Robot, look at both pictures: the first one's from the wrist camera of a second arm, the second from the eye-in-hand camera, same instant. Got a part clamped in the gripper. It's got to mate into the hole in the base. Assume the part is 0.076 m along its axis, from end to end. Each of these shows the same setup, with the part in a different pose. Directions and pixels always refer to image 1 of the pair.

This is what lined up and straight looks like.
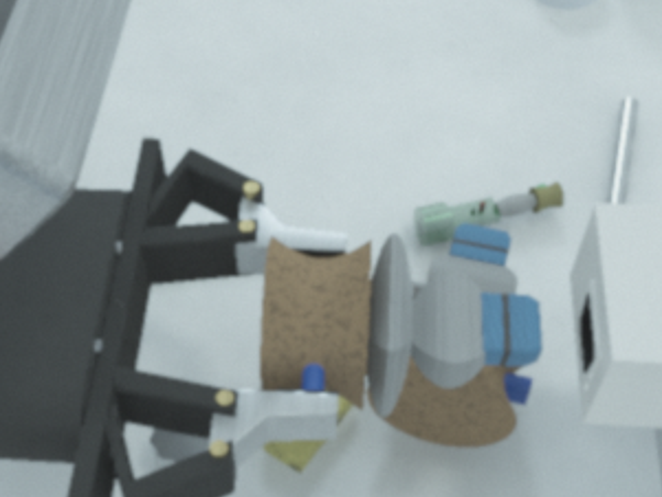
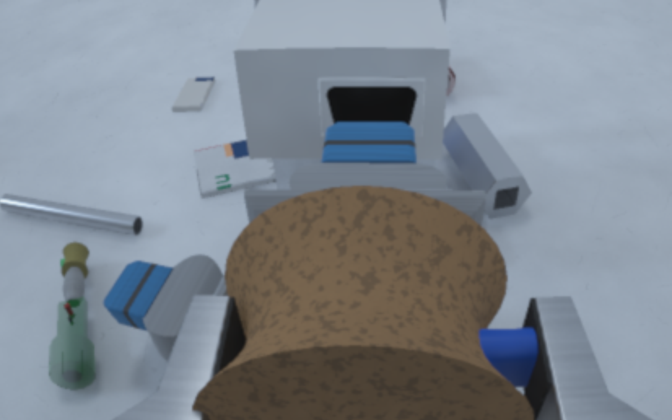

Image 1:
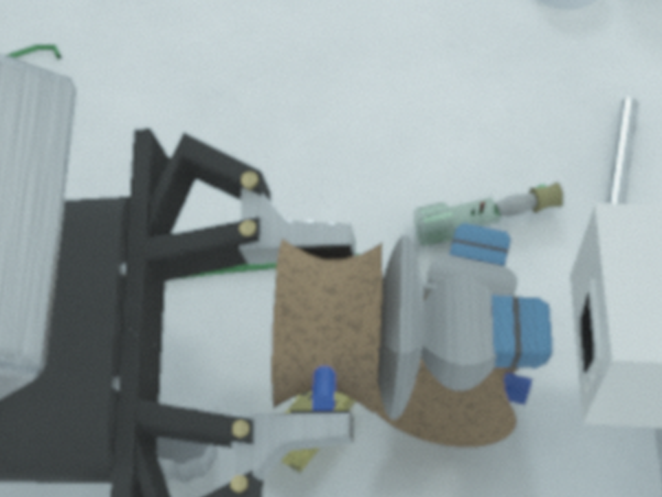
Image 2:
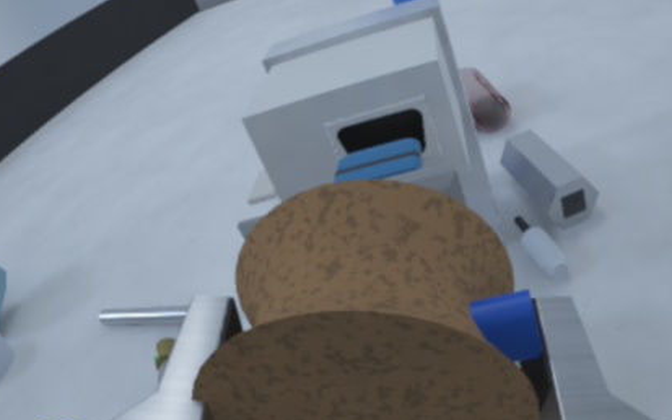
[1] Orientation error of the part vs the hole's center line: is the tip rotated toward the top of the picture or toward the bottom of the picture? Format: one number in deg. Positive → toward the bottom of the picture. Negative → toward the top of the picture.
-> 0
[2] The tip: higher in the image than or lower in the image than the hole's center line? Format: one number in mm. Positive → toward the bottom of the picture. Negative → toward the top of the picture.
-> 1
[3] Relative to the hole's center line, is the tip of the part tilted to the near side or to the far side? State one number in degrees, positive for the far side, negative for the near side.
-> 0
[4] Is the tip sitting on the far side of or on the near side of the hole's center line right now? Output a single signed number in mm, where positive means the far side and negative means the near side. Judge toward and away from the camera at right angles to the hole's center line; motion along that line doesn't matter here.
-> 0
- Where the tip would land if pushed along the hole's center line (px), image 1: (586,337)
